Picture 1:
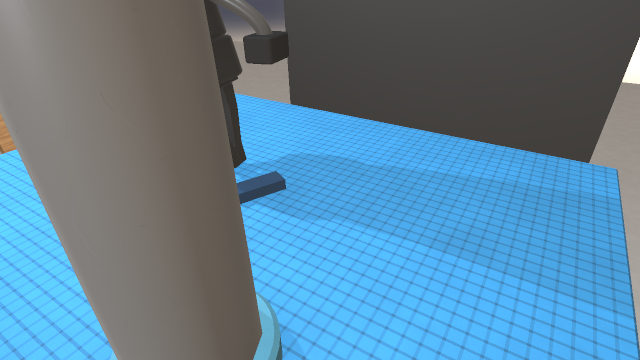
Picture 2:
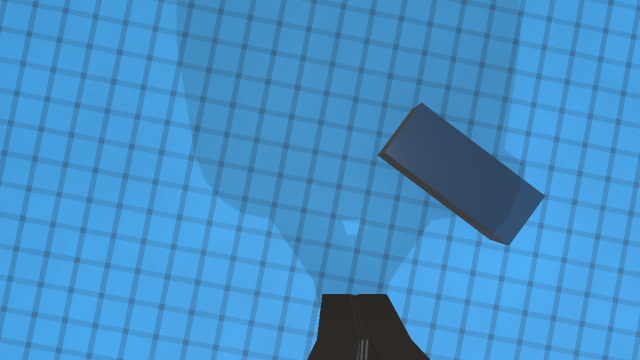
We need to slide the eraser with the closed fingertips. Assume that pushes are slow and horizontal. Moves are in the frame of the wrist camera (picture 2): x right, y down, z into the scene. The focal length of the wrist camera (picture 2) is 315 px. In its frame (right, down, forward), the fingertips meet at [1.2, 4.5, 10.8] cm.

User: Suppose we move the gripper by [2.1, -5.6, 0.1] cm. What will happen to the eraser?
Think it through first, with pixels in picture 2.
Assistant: The push goes from [354, 311] to [414, 149].
In picture 2, it goes mostly up.
The center of mass is at [457, 174].
The push's line passes left of the center of mass.
Pushing up, left of the center of mass, turns it clockwise.
Answer: It slides, and turns clockwise by about 35° (seen from above).
